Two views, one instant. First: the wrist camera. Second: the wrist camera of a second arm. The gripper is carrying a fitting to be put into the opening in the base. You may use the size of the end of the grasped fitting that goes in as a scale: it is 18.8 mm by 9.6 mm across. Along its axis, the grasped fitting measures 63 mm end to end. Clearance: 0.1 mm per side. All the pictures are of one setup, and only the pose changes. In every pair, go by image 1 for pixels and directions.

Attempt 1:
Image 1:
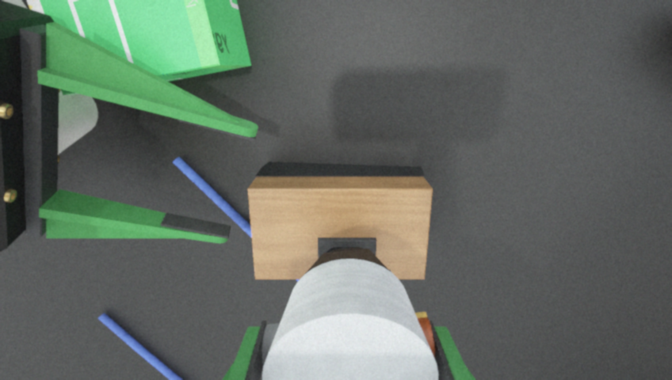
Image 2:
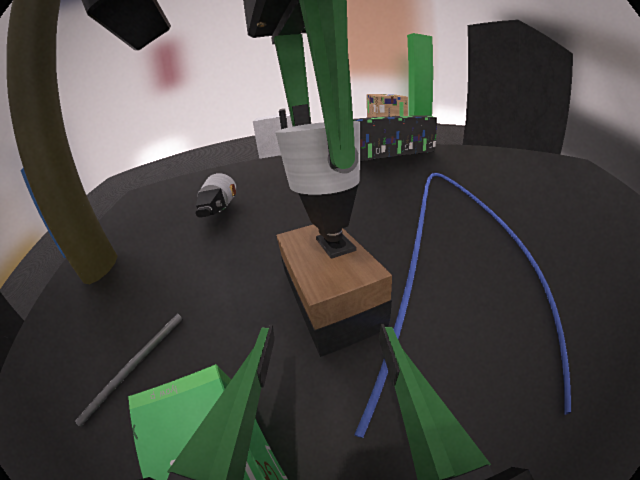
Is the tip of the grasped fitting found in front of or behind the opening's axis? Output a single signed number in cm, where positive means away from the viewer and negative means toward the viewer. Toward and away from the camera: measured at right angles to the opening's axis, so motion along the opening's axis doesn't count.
-0.2
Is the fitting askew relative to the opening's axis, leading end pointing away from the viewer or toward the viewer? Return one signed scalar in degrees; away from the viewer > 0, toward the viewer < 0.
0
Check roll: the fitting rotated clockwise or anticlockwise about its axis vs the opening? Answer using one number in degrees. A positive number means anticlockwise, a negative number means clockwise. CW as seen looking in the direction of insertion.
+7
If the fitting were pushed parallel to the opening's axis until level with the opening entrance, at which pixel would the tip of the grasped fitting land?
[347, 252]
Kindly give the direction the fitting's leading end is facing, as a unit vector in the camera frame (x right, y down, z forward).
[0.02, -0.32, 0.95]

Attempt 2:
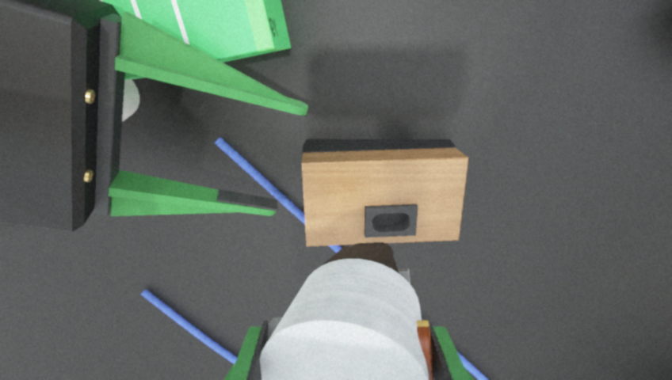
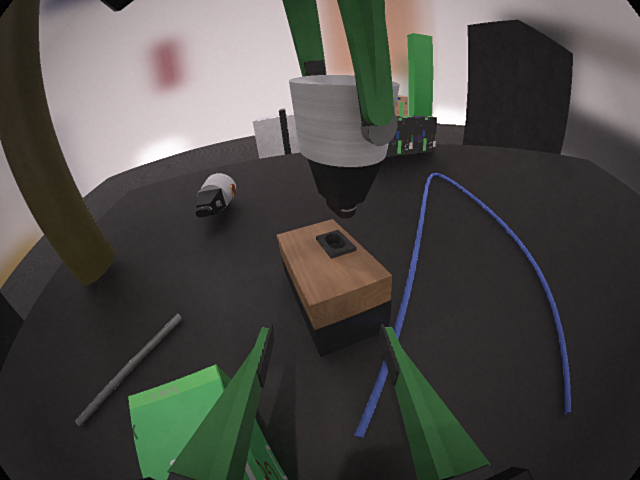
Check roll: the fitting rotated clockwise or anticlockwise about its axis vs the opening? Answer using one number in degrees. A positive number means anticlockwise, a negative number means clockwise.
+9
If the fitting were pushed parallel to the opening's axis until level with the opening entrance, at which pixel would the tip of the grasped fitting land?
[363, 224]
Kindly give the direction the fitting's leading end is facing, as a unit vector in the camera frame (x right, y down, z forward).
[0.21, -0.38, 0.90]

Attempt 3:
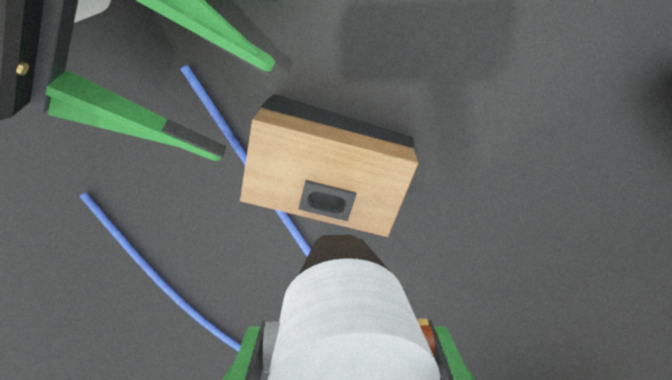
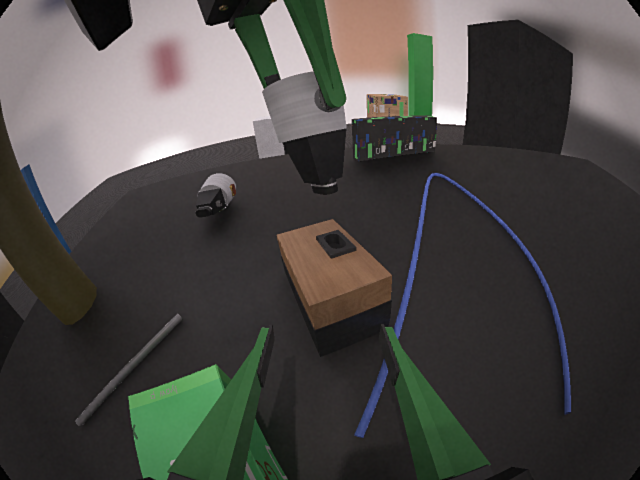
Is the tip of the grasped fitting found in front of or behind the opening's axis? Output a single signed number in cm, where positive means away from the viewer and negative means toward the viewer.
+0.1
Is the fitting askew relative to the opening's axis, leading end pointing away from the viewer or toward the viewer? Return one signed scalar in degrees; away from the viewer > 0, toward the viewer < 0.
+2
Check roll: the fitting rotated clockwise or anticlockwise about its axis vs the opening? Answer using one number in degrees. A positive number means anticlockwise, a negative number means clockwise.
+14
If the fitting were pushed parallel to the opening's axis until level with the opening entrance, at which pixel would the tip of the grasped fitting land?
[340, 206]
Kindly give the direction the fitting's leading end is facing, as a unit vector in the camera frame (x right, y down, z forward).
[-0.07, -0.46, 0.89]

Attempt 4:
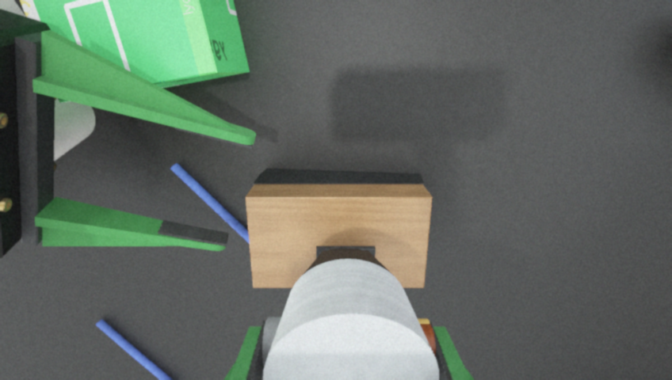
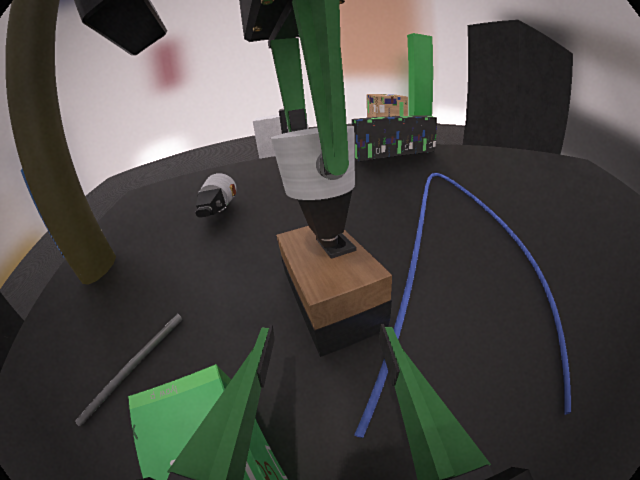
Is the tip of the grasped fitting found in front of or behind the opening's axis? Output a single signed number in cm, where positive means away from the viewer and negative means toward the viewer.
-0.5
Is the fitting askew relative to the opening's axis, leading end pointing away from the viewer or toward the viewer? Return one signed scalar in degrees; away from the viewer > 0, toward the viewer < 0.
0
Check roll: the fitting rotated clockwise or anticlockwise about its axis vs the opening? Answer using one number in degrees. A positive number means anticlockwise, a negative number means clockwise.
0
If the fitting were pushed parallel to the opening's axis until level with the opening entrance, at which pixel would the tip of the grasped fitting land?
[344, 255]
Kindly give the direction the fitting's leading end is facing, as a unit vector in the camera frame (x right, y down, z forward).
[0.00, -0.32, 0.95]

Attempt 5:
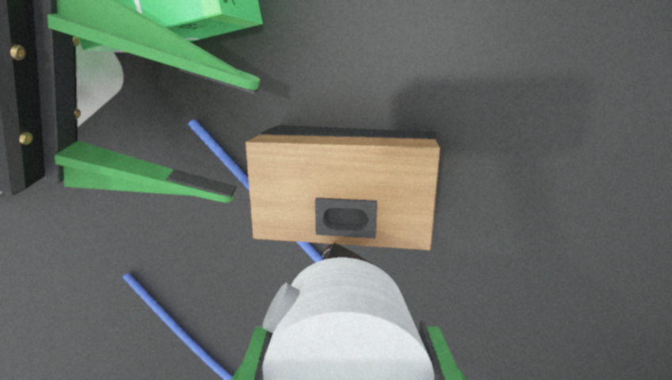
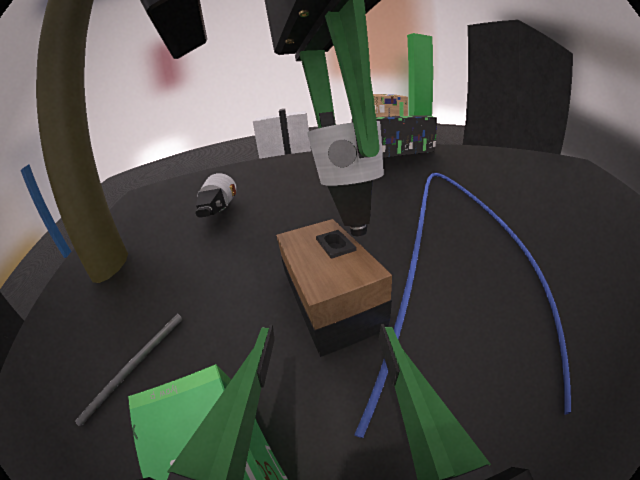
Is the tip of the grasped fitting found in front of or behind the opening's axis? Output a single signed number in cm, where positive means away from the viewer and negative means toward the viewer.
+1.6
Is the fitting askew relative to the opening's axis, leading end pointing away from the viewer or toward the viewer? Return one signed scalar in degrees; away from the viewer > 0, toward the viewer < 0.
+2
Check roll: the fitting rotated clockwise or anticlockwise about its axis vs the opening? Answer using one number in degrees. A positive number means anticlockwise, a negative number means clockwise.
-32
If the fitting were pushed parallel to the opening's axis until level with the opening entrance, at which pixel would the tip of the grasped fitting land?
[344, 255]
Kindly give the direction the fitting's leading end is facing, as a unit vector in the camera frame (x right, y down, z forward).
[0.00, -0.32, 0.95]

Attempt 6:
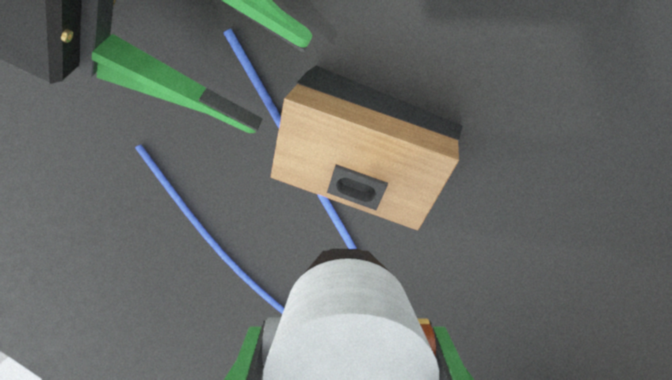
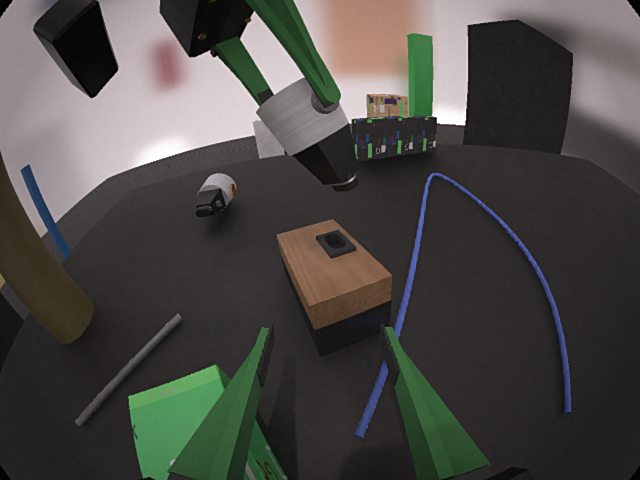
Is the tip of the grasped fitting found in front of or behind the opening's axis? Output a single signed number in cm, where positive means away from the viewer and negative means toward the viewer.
+1.3
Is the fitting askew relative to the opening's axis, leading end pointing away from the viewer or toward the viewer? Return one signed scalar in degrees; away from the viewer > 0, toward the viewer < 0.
+21
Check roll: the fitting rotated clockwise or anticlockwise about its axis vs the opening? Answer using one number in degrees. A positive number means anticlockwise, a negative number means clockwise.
+17
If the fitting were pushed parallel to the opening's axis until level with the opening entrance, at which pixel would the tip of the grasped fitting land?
[358, 213]
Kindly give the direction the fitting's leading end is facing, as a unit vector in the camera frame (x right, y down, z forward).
[0.00, -0.32, 0.95]
